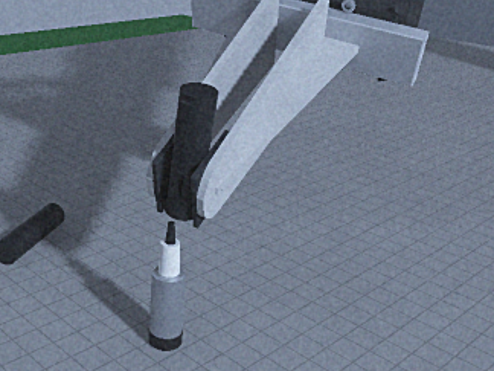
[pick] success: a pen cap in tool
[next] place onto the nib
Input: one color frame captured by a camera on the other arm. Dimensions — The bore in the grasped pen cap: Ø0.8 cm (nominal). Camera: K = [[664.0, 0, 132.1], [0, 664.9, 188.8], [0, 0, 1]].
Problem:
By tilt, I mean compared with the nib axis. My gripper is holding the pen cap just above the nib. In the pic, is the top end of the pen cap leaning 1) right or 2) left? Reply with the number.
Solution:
1
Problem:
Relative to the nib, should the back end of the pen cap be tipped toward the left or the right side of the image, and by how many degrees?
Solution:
Toward the left side, 4 degrees
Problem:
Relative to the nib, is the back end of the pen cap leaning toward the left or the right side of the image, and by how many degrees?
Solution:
Toward the right side, 4 degrees
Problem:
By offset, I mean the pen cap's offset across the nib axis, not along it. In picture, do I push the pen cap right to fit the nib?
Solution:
No
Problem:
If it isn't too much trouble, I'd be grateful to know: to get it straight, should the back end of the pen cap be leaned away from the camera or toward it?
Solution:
Away
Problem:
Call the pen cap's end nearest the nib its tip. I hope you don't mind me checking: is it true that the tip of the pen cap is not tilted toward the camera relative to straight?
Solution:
Yes
